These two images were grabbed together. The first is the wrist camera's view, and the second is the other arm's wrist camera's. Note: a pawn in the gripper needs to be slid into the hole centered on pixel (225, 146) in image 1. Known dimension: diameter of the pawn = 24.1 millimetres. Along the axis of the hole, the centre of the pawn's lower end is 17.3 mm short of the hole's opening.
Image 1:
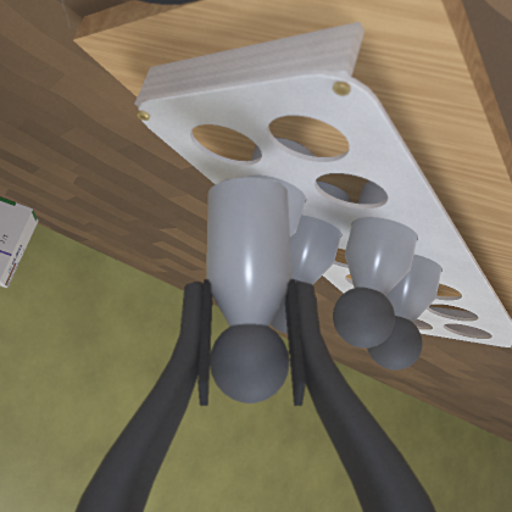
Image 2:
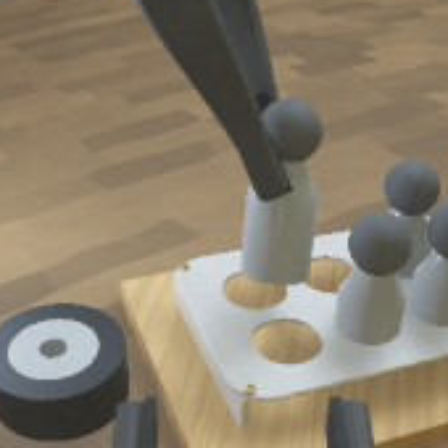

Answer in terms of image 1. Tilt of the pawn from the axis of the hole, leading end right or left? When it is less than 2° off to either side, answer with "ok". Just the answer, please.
Left

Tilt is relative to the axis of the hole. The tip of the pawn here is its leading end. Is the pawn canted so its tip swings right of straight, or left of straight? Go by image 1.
Left

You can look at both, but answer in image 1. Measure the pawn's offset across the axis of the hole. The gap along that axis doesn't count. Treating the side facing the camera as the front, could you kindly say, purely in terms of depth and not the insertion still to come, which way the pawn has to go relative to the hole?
Toward the back

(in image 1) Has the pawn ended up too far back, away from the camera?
No

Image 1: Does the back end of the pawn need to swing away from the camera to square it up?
Yes
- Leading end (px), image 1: (248, 193)
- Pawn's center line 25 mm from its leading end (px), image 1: (248, 273)
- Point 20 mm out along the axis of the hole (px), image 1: (206, 200)
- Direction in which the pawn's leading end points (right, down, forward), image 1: [0.00, -0.94, 0.33]
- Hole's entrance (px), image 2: (287, 340)
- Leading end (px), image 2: (274, 274)
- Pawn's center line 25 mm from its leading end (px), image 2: (282, 203)
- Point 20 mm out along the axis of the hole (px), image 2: (291, 293)
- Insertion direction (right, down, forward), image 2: [-0.01, 0.77, 0.64]
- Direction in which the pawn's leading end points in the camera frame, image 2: [-0.08, 0.92, 0.39]
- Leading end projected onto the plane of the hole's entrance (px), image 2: (271, 313)
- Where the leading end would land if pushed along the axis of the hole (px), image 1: (264, 144)
